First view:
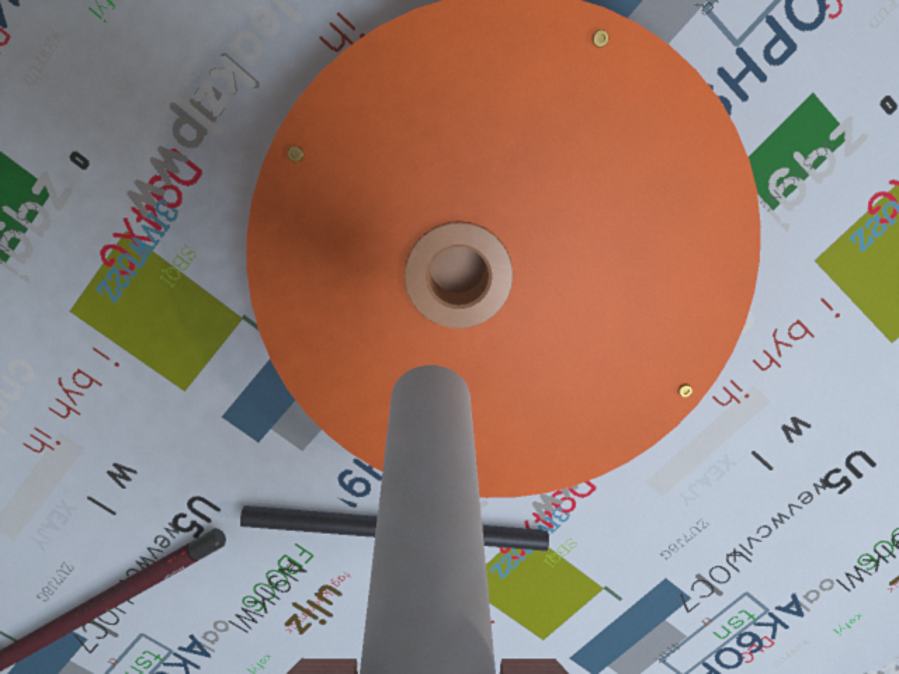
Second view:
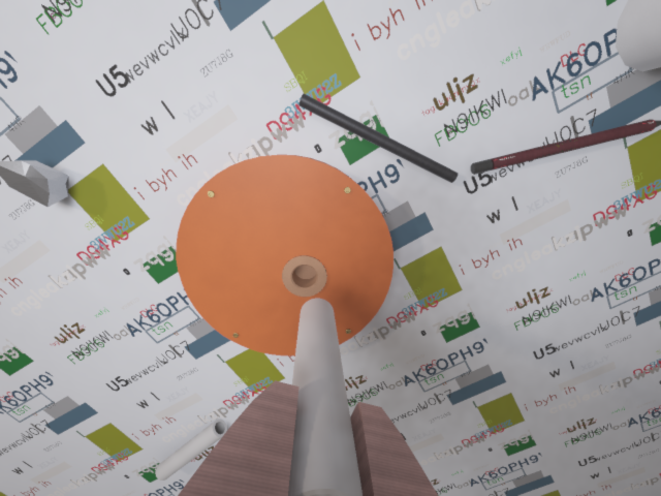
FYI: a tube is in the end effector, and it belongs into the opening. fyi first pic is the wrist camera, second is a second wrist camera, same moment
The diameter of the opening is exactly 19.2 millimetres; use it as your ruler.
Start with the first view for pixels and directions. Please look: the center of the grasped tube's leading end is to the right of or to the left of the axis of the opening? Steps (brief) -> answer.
Tip at (430, 399), opening at (458, 277)
Gap along the axis ≈ 65.8 mm
Pushed straight in, it lands at (433, 313)
Its miss has a component of 27.0 px to the left
Scale that way ≈ 3.1 px/mm
Offset = 27.0 / 3.1 = 8.7 mm
Answer: Left
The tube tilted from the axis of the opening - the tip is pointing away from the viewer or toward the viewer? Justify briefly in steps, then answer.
If it were straight, the tube would be seen about 25° from end-on
It's seen about 33° from end-on
Its back end leans 33 - 25 = 8° away from the viewer, so its tip points toward the viewer
Answer: Toward
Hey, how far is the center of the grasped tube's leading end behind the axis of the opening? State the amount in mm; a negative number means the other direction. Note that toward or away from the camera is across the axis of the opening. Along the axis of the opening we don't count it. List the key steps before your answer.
The first view: tip at (430, 399), opening at (458, 277)
The second view: tip at (317, 313), opening at (304, 277)
Let g be the gap along the axis, d the offset away from the first view's camera, and s the offset to the right in the first view
s ≈ -8.7 mm
In the first view it looks 26.5 mm out along the axis: 0.24 g + 0.97 d + 0.09 s = 26.5
In the second view it looks 18.4 mm out along the axis: 0.43 g - 0.9 d - 0.09 s = 18.4
Solving: g = 65.8 mm, d = 11.9 mm
Answer: 11.9
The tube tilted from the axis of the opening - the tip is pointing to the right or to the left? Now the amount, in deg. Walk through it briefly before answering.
Tip at (430, 399)
50 mm back along its center line: (428, 573)
If it were straight, that would be at (426, 539)
The difference has a component of 0.1 px to the right
At about 6.5 px/mm, that's 0.1 / 6.5 = 0.0 mm
Its back end leans asin(0.0 / 50) = 0° that way
Answer: 0°
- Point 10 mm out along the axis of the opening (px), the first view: (459, 285)
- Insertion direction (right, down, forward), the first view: [-0.02, -0.35, 0.94]
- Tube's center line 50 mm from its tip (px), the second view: (318, 373)
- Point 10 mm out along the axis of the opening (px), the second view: (303, 282)
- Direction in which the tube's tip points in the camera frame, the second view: [-0.06, -0.22, 0.97]
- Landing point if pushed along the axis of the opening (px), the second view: (319, 266)
